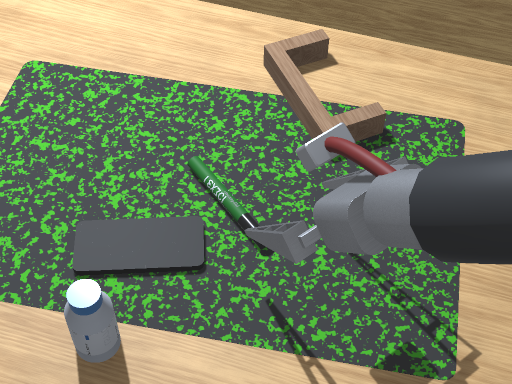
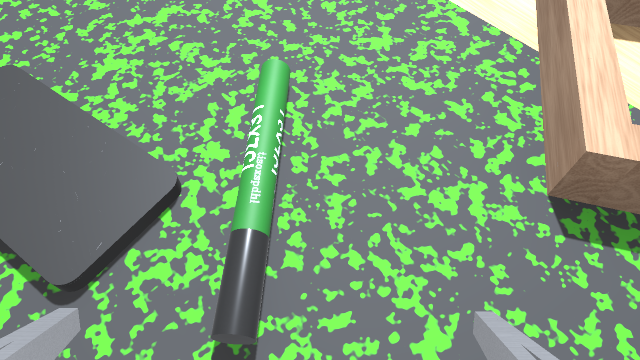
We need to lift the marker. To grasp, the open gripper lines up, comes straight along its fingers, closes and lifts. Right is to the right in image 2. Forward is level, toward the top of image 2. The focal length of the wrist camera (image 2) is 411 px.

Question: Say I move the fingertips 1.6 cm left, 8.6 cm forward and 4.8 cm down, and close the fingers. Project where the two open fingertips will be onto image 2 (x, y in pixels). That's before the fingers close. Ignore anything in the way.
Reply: (155, 154) and (364, 156)

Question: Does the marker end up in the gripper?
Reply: Yes.
